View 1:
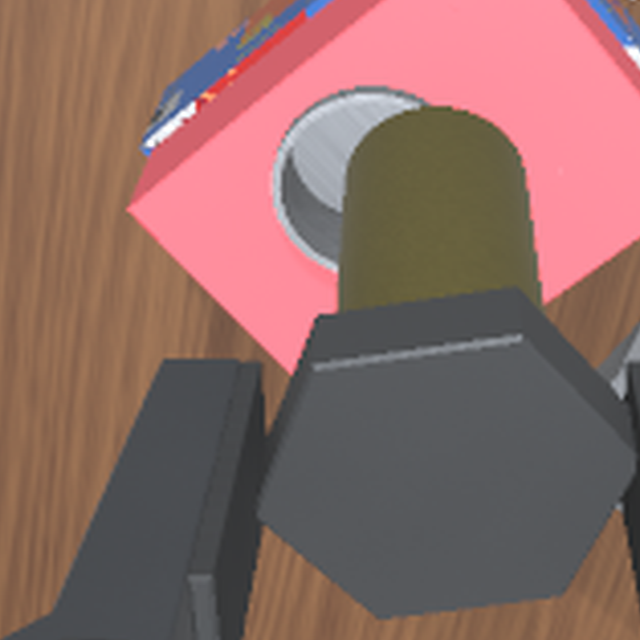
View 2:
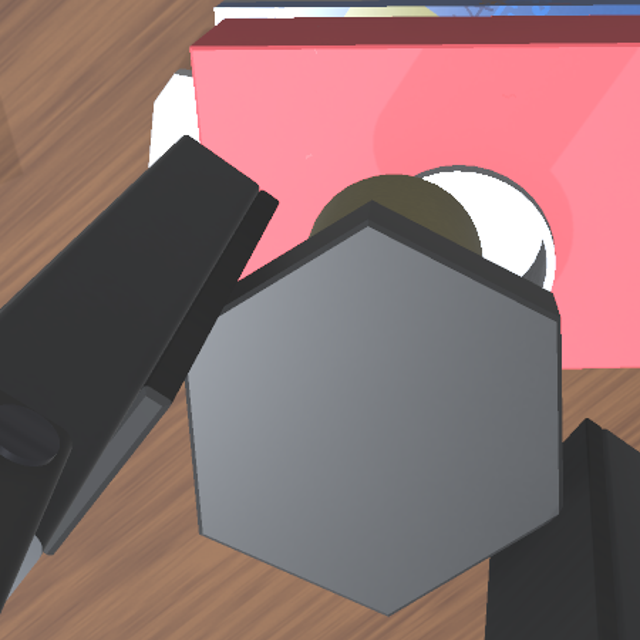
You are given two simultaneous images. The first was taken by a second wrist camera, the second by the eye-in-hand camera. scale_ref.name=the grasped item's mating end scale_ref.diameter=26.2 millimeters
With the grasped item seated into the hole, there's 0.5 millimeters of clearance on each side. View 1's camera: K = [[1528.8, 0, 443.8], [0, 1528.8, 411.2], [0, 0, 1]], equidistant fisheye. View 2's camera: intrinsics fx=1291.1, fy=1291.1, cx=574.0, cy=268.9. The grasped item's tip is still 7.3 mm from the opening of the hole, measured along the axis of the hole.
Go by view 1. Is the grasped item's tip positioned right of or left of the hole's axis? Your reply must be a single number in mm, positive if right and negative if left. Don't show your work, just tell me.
9.3
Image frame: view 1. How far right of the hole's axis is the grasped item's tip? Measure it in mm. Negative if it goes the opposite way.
9.3
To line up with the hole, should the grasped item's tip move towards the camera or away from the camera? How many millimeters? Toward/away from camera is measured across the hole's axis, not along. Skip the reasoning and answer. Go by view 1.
away, 3.5 mm
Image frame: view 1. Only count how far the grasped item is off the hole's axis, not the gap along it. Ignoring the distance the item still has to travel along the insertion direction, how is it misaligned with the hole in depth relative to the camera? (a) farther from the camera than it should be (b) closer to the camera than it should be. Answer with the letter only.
b
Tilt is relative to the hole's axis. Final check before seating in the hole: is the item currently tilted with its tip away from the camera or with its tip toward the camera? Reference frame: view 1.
It is tilted with its tip 6.2° toward the camera.
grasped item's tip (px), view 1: (435, 187)
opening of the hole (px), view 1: (371, 188)
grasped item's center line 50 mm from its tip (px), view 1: (442, 400)
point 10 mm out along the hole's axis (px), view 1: (369, 216)
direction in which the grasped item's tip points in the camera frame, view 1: [-0.02, -0.61, 0.79]
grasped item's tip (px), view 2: (395, 259)
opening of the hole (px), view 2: (459, 263)
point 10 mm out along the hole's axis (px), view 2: (457, 286)
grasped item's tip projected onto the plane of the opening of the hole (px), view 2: (399, 243)
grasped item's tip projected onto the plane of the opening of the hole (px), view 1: (435, 168)
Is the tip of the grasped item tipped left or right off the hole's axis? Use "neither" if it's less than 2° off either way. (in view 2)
left
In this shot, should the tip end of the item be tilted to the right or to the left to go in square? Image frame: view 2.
It should be tilted to the right.
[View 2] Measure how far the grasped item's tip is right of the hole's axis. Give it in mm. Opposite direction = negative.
-9.8
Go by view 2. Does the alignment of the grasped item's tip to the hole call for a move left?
no
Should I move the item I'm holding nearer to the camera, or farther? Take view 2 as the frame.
I should move it farther.
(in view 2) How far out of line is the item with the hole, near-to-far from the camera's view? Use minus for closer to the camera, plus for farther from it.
-1.5 mm
